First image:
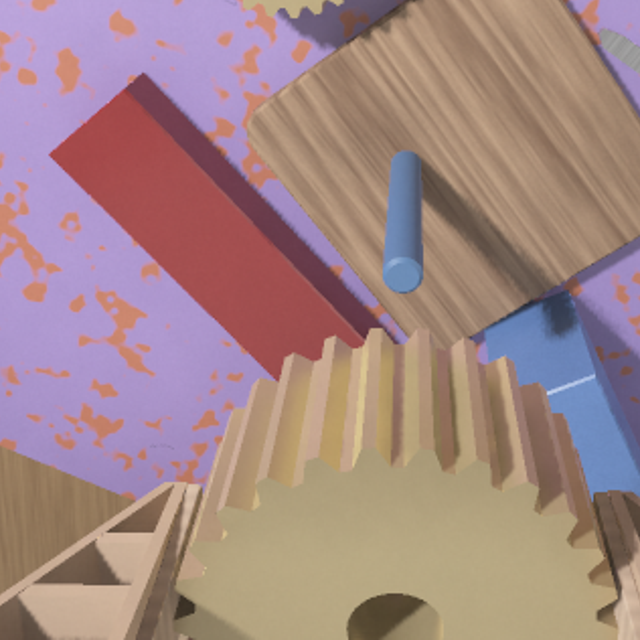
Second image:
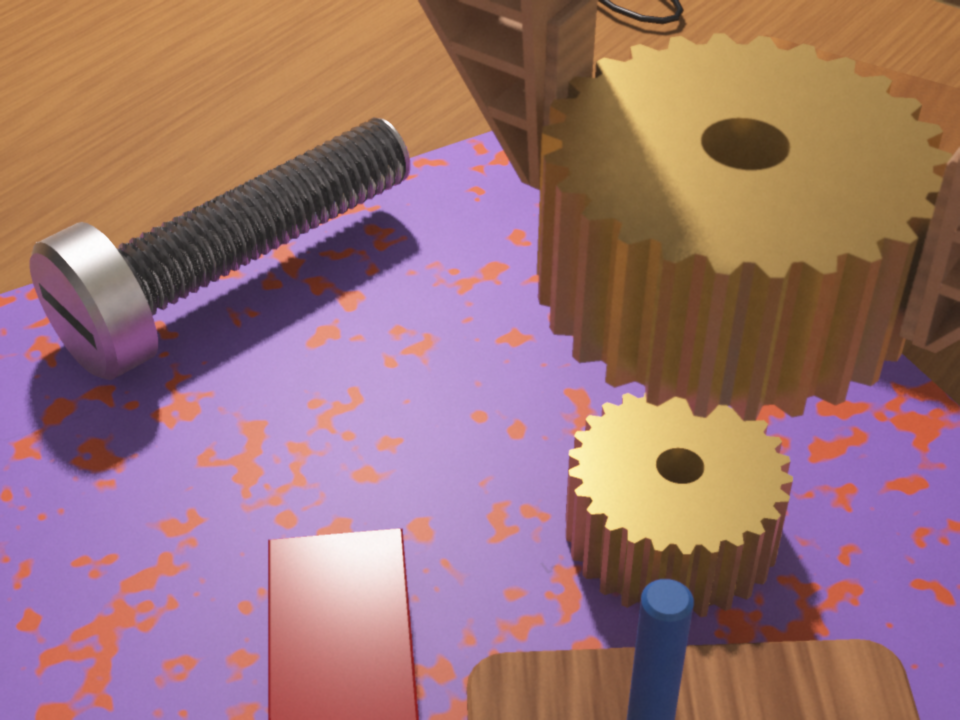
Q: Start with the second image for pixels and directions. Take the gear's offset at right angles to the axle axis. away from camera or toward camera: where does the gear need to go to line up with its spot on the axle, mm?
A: toward camera, 3 mm

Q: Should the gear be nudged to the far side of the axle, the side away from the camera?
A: No

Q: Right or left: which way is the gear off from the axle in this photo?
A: It's off to the right.
